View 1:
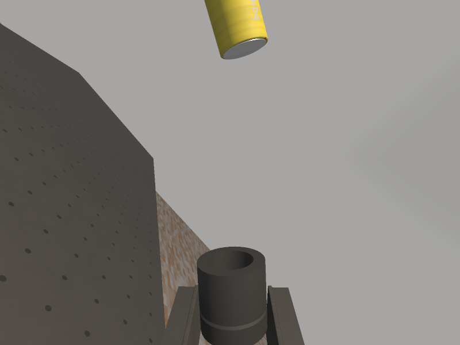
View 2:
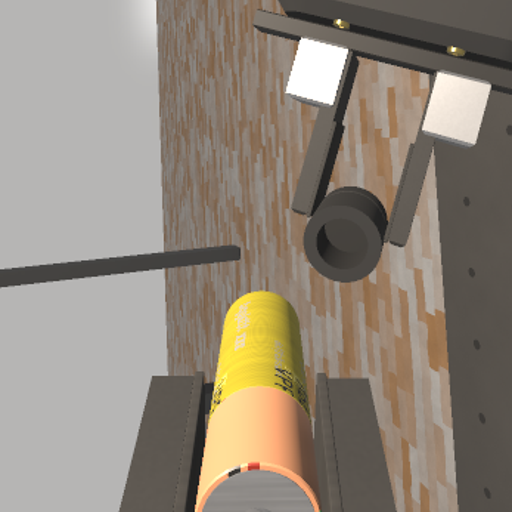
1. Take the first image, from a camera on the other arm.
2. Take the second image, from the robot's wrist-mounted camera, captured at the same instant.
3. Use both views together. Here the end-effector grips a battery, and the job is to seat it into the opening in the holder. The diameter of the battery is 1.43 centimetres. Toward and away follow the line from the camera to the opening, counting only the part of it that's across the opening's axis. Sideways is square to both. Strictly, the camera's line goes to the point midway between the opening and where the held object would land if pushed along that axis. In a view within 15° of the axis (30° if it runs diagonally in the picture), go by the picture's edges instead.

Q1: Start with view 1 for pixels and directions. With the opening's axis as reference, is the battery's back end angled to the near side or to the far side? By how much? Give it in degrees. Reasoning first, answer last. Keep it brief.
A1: Tip at [244, 50]
10 mm back along its center line: [234, 13]
If it were straight, that would be at [243, 13]
The difference has a component of 1.9 px to the near side
At about 2.03 px/mm, that's 1.9 / 2.03 = 0.9 mm
Its back end leans asin(0.9 / 10) = 5° that way, so its tip points to the far side
Answer: 5° to the near side
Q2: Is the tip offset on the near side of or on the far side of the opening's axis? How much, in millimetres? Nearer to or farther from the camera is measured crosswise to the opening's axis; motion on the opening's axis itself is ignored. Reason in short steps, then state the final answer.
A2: View 1: tip at [244, 50], opening at [231, 259]
View 2: tip at [261, 327], opening at [341, 244]
Let g be the gap along the axis, d the offset away from view 1's camera, and s the offset to the right in view 1
s ≈ 6.9 mm
In view 1 it looks 57.4 mm out along the axis: 0.91 g + 0.41 d - 0.02 s = 57.4
In view 2 it looks 20.4 mm out along the axis: 0.35 g + 0.93 d + 0.13 s = 20.4
Solving: g = 64.8 mm, d = -3.4 mm
Answer: 3.4 mm to the near side
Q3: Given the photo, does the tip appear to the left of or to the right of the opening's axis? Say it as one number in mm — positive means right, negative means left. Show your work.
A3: Tip at [244, 50], opening at [231, 259]
Gap along the axis ≈ 64.5 mm
Pushed straight in, it lands at [252, 263]
Its miss has a component of 21.3 px right
Scale that way ≈ 3.08 px/mm
Offset = 21.3 / 3.08 = 6.9 mm
Answer: 6.9
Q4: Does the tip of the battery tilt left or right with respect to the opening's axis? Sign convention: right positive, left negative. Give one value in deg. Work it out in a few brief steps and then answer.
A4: Tip at [244, 50]
10 mm back along its center line: [234, 13]
If it were straight, that would be at [243, 13]
The difference has a component of 8.6 px left
At about 3.53 px/mm, that's 8.6 / 3.53 = 2.4 mm
Its back end leans asin(2.4 / 10) = 14° that way, so its tip points right
Answer: 14
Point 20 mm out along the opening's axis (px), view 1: [228, 200]
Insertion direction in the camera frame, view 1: [0.04, 0.99, 0.10]
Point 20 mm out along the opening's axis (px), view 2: [330, 269]
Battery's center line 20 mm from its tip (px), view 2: [260, 383]
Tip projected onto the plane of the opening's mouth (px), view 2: [321, 225]
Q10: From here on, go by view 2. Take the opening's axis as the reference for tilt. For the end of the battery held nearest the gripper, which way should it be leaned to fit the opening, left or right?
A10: left
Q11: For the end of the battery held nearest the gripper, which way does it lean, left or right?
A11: right
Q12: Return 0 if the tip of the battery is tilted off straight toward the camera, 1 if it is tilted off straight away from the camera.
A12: 1
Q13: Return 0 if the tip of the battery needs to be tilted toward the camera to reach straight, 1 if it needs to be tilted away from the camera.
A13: 0
